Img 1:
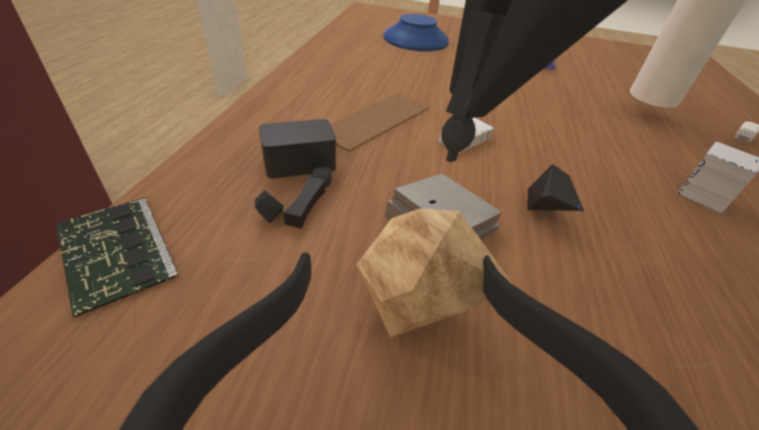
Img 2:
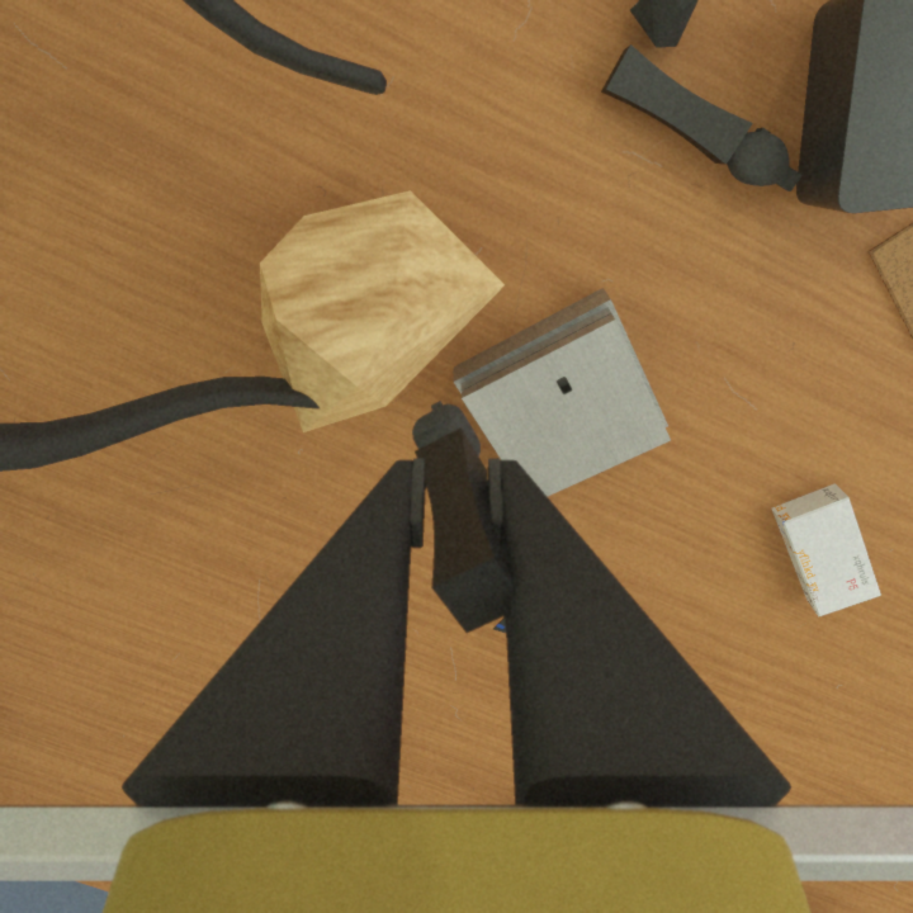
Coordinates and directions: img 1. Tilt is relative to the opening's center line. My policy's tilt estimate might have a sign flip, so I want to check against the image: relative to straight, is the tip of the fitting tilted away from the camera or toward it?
The tip is tilted toward the camera.
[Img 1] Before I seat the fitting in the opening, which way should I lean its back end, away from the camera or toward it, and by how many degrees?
Toward the camera, by 3.1 degrees.
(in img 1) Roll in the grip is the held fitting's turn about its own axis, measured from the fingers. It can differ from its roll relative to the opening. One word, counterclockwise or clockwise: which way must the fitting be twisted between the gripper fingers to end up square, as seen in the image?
clockwise
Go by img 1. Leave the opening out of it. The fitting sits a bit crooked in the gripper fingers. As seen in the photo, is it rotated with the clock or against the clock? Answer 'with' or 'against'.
against
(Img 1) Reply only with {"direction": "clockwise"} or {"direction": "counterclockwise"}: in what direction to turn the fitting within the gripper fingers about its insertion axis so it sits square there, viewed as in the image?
{"direction": "clockwise"}
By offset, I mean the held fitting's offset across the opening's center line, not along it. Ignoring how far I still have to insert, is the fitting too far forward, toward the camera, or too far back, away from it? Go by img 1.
It's too far forward.
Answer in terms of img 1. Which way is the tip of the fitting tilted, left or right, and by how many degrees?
Right, 4.4 degrees
